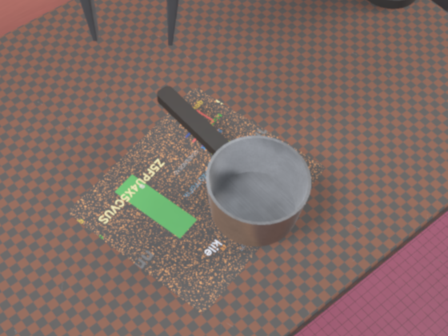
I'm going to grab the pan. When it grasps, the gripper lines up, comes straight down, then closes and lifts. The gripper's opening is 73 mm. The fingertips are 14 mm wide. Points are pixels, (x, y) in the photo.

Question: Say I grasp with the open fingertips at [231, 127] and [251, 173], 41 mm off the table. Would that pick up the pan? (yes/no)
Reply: yes
